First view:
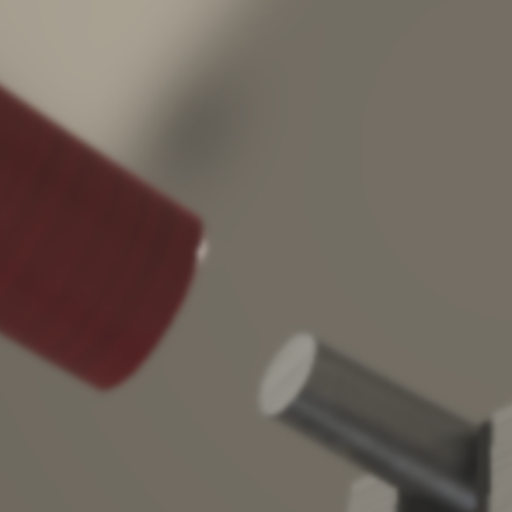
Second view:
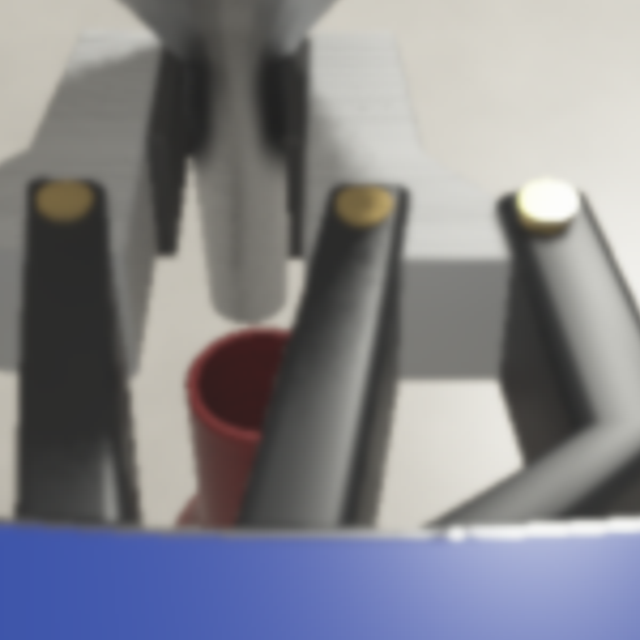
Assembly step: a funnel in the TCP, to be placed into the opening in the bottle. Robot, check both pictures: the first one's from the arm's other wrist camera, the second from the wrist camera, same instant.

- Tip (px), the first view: (286, 373)
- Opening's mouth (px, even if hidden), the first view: (148, 303)
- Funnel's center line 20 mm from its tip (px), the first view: (440, 459)
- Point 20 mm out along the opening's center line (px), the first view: (319, 401)
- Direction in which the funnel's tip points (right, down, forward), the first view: [-0.70, -0.53, -0.48]
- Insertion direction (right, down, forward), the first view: [-0.70, -0.53, -0.47]
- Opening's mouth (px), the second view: (262, 381)
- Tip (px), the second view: (248, 295)
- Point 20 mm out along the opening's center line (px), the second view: (255, 268)
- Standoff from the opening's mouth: 15.2 mm
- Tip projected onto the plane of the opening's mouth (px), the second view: (254, 379)
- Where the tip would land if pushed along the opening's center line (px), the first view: (154, 296)
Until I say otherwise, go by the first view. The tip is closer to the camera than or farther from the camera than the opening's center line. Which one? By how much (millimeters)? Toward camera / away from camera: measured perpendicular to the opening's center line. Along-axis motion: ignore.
Closer, 0.6 mm
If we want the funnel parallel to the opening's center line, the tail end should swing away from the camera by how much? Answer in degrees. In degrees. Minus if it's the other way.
0
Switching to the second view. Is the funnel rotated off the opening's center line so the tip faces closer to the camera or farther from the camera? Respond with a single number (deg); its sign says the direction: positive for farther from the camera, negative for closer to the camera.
0
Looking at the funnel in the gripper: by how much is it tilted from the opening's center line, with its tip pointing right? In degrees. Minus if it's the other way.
0
